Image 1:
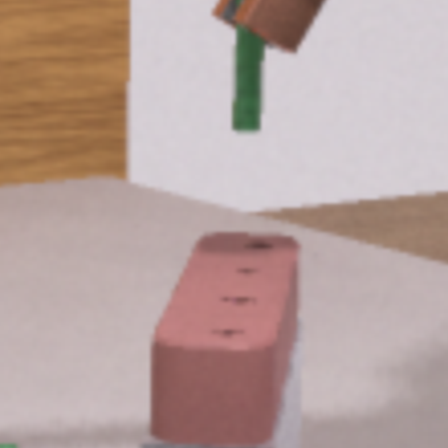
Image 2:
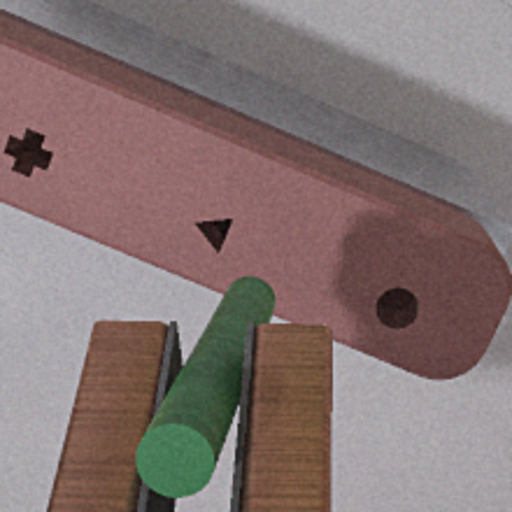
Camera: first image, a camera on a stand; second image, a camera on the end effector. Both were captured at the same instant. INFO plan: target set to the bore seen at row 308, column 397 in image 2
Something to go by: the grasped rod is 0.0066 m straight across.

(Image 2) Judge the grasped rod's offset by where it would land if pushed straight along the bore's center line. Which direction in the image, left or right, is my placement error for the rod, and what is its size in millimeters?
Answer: Left, 21.2 mm
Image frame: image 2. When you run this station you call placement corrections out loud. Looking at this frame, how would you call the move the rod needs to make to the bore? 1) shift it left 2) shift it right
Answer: 2
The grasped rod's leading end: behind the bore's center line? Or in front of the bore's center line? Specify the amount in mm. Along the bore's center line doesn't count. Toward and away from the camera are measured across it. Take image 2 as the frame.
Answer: in front, 10.3 mm
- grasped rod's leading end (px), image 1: (246, 129)
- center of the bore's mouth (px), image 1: (258, 245)
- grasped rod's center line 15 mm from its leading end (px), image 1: (249, 64)
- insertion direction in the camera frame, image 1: [-0.01, 0.98, 0.22]
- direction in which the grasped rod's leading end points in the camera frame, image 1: [-0.01, 0.97, 0.26]
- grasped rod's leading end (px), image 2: (250, 300)
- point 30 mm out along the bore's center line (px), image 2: (409, 380)
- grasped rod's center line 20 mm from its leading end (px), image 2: (223, 357)
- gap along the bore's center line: 31.3 mm
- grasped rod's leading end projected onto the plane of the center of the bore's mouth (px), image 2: (269, 241)
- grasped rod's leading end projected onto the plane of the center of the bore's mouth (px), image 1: (242, 263)
